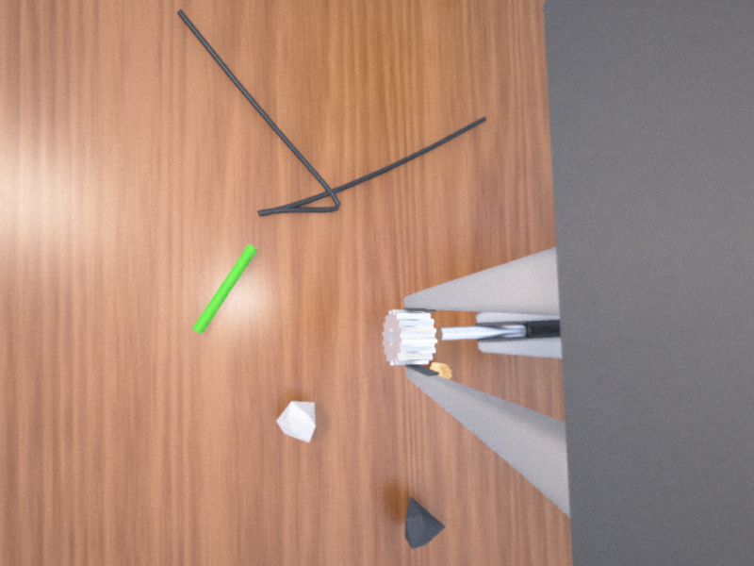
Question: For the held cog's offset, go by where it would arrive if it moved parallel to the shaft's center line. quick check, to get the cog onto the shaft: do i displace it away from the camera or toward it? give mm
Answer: away from the camera, 7.3 mm
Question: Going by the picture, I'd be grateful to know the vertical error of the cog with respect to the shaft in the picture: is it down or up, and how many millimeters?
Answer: Down, 1.3 mm
